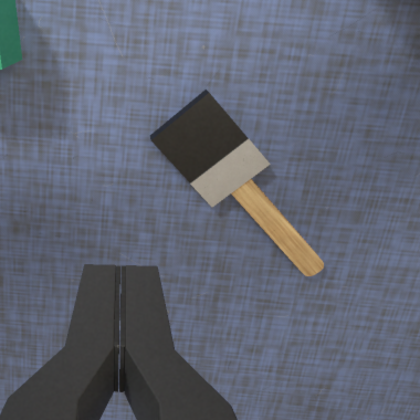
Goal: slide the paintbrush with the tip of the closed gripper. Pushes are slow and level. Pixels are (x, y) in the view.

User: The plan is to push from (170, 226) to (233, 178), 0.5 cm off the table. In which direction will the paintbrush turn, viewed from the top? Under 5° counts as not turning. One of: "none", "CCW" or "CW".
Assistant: none
